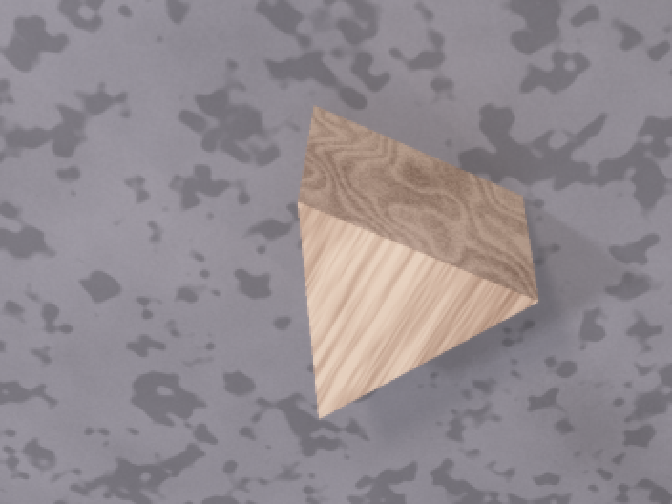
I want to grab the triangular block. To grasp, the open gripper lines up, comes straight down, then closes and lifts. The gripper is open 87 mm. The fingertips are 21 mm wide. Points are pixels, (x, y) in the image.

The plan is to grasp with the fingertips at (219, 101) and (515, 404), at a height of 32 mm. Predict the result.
It's held firmly, and lifts cleanly.
